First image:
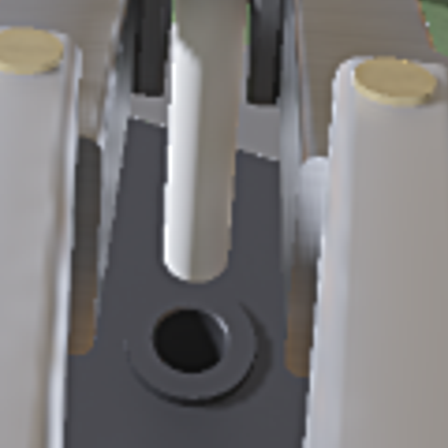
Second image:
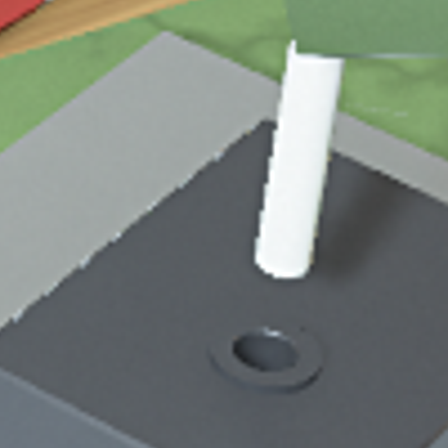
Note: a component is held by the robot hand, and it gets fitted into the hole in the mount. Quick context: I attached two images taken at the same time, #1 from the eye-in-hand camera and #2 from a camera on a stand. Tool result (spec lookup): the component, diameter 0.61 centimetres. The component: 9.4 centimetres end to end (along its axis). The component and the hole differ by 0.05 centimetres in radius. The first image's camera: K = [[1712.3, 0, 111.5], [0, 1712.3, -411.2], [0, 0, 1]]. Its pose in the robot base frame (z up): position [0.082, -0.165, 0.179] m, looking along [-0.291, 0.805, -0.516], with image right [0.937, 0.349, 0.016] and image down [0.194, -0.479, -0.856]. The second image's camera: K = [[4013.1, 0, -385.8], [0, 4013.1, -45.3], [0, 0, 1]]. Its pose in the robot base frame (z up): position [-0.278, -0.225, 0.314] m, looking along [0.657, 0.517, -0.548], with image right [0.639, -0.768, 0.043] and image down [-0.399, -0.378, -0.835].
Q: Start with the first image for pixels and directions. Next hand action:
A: It's lined up and straight, so slide it straight in.
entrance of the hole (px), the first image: (190, 339)
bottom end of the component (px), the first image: (195, 254)
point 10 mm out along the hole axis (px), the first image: (194, 273)
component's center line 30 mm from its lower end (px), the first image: (209, 26)
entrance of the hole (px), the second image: (265, 350)
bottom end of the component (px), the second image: (282, 260)
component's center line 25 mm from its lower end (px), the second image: (313, 79)
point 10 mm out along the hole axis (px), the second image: (277, 281)
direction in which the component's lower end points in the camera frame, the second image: [-0.04, 0.83, 0.55]
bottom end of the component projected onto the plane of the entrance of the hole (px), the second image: (267, 351)
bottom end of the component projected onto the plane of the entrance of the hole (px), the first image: (190, 341)
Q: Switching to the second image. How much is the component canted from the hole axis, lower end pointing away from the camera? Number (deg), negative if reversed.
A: 0
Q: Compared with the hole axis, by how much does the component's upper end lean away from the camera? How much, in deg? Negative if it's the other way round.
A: 0
